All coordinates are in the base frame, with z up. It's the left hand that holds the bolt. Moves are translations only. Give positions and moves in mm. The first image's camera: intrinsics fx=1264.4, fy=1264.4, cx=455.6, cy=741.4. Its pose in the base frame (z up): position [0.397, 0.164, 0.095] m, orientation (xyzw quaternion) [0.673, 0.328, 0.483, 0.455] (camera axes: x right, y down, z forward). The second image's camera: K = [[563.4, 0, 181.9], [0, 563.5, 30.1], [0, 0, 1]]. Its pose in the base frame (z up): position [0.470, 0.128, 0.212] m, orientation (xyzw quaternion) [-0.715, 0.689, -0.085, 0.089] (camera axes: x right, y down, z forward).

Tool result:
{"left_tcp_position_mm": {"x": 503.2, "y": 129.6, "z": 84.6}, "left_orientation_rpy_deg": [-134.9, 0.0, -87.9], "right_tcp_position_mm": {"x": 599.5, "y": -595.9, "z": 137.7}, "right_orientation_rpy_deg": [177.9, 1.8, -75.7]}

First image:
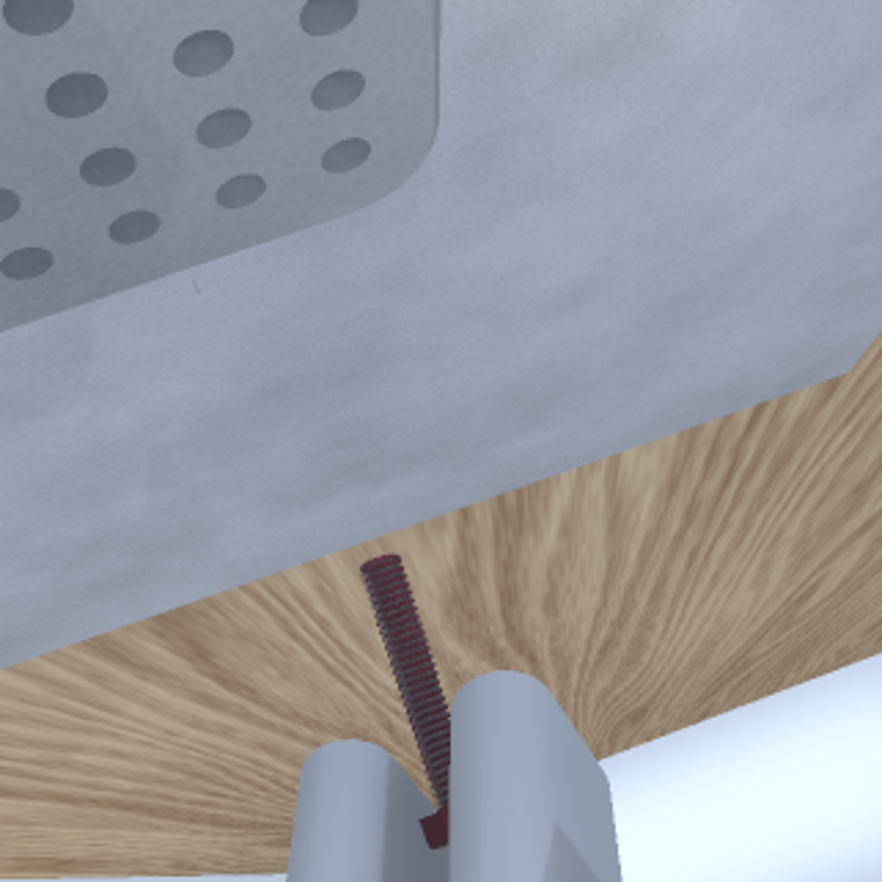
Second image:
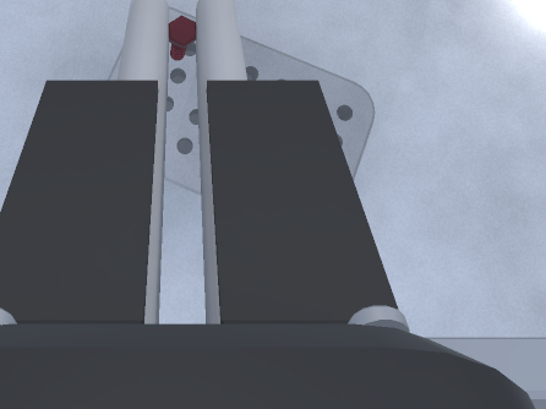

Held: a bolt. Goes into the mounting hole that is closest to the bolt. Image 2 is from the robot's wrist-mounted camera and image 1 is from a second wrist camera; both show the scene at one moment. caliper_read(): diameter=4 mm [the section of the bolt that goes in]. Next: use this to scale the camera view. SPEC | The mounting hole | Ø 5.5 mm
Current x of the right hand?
599.5 mm
